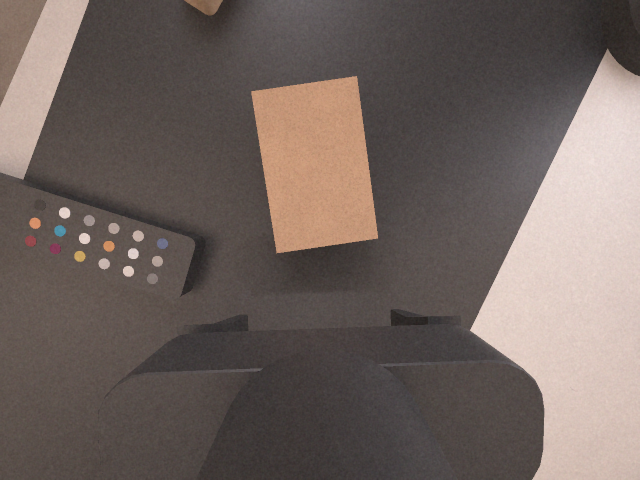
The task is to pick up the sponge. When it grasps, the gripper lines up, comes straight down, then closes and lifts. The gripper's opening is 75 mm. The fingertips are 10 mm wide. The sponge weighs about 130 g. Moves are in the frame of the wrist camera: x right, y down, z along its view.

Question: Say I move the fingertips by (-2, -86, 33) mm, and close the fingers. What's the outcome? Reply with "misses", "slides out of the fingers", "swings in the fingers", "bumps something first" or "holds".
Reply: holds

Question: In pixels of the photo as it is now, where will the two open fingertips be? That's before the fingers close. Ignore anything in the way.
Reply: (258, 174) and (374, 170)

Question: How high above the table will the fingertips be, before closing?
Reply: 15 mm

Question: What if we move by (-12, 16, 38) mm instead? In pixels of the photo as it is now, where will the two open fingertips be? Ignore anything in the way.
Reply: (244, 330) and (358, 326)

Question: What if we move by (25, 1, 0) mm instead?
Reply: (296, 325) and (438, 320)

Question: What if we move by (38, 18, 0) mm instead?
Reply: (319, 357) and (462, 352)
